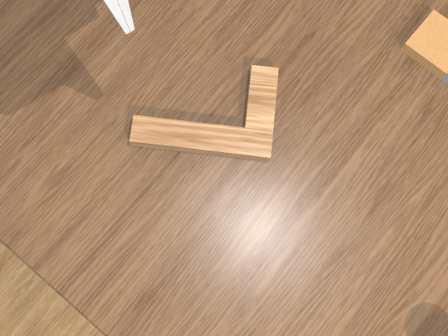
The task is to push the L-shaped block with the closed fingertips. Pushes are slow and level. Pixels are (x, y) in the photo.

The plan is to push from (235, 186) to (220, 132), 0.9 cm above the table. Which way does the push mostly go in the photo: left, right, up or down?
up

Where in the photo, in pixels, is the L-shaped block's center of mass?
(220, 125)

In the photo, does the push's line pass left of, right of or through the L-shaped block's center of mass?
Through it

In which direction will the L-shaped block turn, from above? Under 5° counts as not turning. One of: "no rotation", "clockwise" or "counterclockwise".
no rotation
